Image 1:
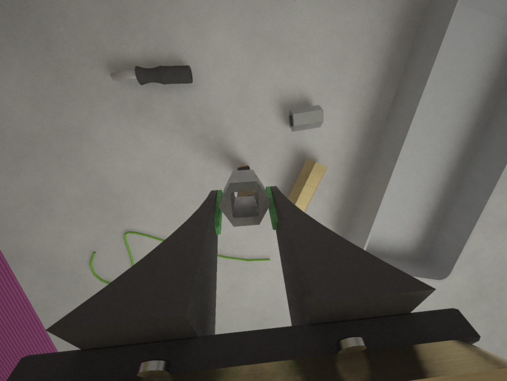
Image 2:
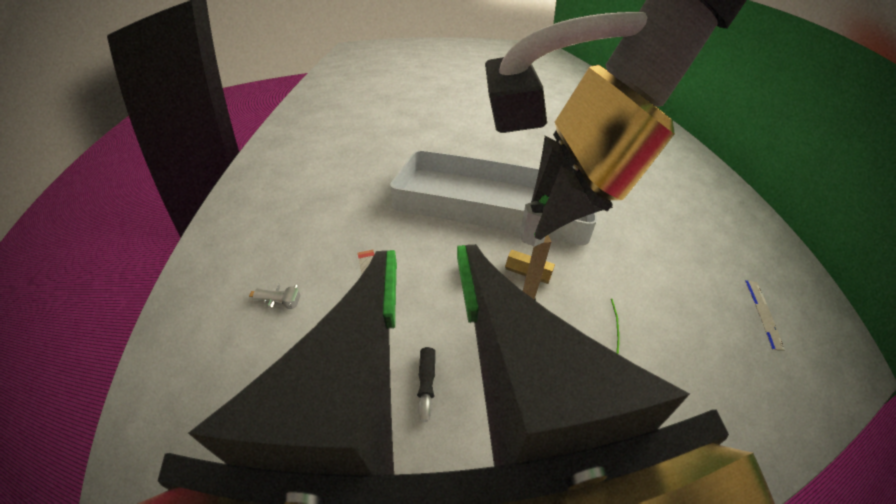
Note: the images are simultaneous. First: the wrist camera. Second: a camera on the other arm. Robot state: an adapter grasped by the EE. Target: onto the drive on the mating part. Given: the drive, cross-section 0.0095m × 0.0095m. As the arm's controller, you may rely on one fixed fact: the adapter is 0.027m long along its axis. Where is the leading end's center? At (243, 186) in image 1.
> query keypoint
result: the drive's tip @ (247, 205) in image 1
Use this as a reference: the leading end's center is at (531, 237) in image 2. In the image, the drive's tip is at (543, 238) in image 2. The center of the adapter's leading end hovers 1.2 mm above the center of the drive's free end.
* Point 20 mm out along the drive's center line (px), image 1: (249, 220)
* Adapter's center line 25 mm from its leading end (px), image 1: (245, 203)
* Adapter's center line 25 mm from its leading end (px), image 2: (537, 210)
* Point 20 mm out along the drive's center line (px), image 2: (549, 217)
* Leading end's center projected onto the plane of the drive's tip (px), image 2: (531, 239)
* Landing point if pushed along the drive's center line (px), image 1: (243, 186)
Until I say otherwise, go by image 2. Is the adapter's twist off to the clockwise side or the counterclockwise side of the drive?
clockwise
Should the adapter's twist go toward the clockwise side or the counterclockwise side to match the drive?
counterclockwise
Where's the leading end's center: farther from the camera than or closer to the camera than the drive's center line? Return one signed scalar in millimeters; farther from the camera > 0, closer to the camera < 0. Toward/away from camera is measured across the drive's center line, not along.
-5
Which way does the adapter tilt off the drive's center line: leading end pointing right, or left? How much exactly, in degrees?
0°
